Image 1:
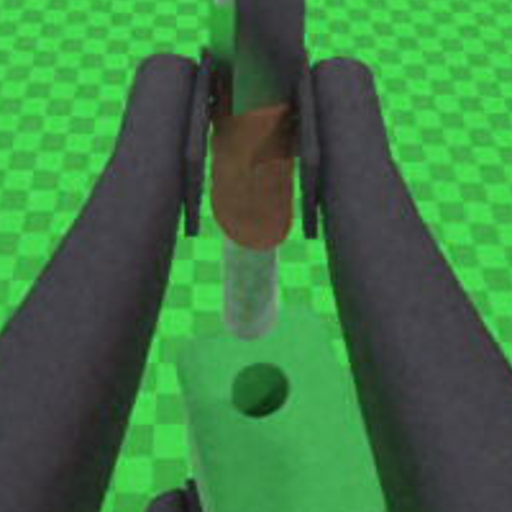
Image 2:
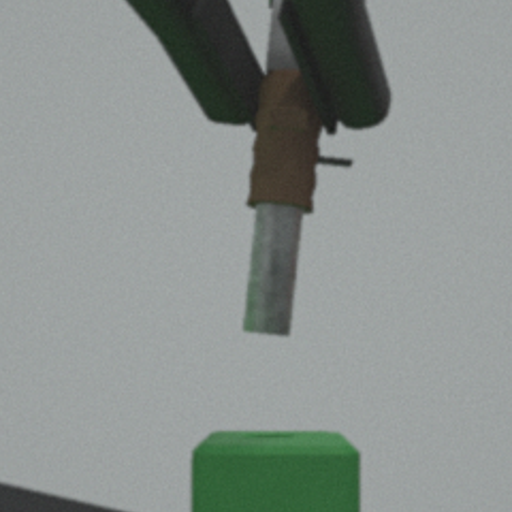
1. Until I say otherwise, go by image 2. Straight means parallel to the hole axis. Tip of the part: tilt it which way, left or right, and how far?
6.3° to the right
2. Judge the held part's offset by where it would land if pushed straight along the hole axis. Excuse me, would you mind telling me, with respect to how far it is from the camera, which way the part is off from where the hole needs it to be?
Too near the camera
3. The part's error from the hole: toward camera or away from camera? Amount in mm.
Toward camera, 1.4 mm.
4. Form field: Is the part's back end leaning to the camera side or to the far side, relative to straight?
The back end leans 2.4° to the camera side.
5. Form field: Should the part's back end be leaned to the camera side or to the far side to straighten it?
The back end should be leaned 2.4° to the far side.
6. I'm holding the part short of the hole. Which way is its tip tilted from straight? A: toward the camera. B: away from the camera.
B
